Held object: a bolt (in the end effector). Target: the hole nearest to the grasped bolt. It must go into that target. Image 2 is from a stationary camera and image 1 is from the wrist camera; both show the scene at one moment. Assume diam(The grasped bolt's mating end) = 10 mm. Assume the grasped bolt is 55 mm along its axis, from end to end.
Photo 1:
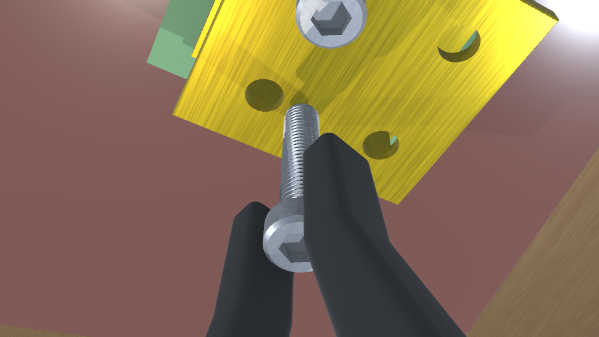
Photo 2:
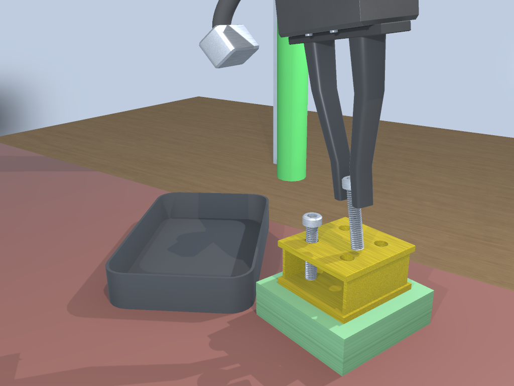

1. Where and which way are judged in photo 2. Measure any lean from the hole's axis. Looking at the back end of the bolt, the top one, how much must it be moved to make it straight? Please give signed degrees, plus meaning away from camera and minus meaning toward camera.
-3°

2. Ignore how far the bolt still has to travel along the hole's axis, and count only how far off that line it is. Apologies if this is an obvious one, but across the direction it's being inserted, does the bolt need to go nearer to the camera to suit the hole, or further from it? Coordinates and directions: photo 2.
nearer

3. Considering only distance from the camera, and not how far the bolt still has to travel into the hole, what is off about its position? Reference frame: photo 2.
It is too far from the camera

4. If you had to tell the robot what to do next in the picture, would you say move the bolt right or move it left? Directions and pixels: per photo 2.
I'd say move it left.

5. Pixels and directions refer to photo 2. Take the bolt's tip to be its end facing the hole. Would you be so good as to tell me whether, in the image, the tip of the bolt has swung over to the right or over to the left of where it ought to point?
It has swung 7° over to the right.
